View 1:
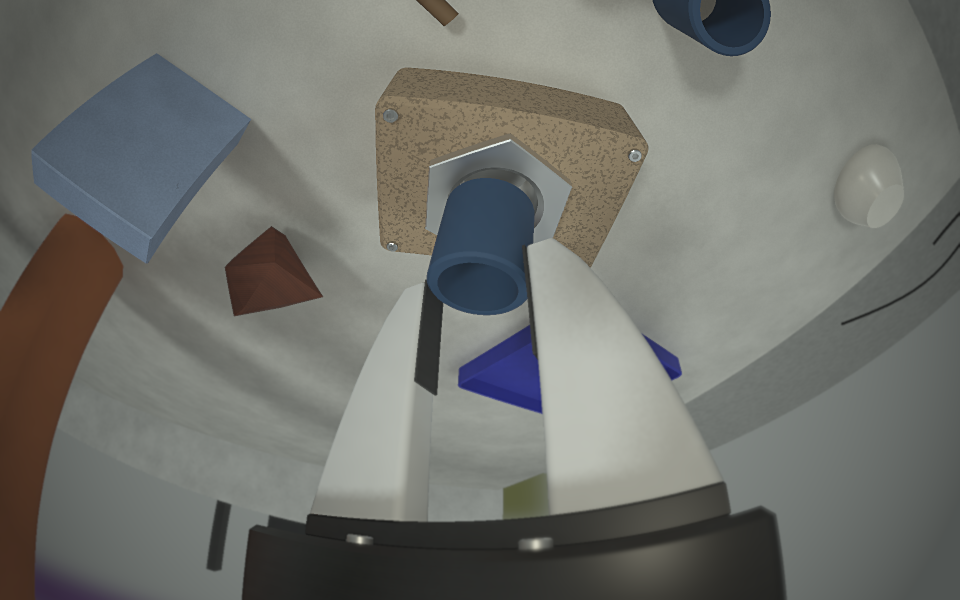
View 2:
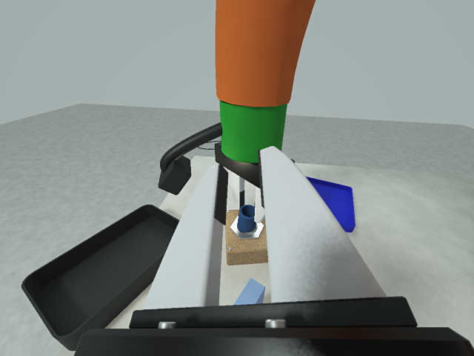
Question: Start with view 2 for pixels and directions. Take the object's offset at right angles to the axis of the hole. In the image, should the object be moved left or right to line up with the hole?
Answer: Right
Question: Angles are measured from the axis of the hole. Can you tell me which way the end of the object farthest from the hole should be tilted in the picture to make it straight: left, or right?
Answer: Left
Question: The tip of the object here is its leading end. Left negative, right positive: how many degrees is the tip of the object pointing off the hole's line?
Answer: -5°
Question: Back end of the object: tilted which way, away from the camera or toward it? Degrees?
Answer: Toward the camera, 4°
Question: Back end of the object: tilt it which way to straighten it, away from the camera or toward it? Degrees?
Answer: Away from the camera, 4°
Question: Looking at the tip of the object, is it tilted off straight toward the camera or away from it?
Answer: Away
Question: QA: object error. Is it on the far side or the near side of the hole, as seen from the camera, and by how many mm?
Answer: Near side, 2 mm
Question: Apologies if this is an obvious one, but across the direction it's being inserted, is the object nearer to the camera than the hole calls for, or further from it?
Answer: nearer
